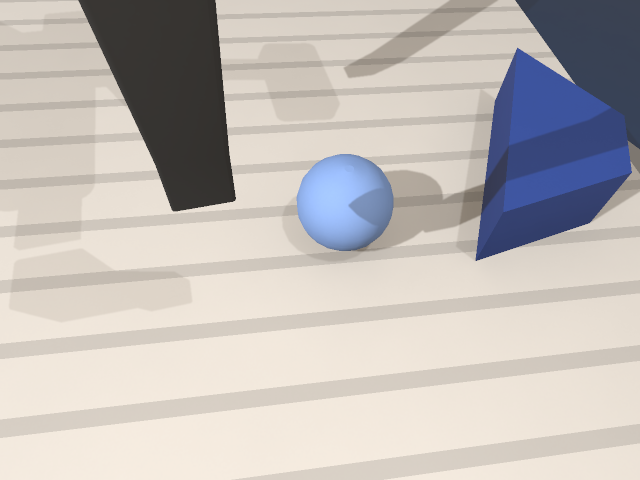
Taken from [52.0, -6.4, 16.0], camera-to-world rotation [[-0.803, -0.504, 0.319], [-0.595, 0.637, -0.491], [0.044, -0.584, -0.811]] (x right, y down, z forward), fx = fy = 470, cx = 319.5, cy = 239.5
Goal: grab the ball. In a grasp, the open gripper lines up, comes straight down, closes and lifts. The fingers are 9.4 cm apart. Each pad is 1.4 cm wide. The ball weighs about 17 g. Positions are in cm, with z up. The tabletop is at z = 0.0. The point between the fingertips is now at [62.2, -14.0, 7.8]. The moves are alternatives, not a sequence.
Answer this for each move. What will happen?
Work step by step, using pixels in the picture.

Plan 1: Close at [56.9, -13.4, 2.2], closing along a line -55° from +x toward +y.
Open fingertips: [302, 413] and [312, 173]
Their height above the table: 2.2 cm
Way in: a finger hits the ball at [330, 157].
Answer: A finger hits the ball on the way in.

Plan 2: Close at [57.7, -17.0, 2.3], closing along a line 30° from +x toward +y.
Open fingertips: [228, 183] and [470, 212]
Their height above the table: 2.3 cm
Way in: a finger hits the trapezoidal plastic block at [502, 212].
Answer: A finger hits the trapezoidal plastic block on the way in.

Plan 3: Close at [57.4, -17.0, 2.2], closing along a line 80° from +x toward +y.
Open fingertips: [260, 271] and [429, 146]
Their height above the table: 2.2 cm
Way in: clear.
The fingers overlap it by 1.6 cm from their tips.
Width at the pads: 3.6 cm
Once gripped, the pads press on it about 10° from head-on.
Weight: about 17 g
Center of mass: [344, 202], 0.4 cm horizontally from the middle of where it's gripped
The pads can hold that.
Answer: It's held firmly, and lifts cleanly.
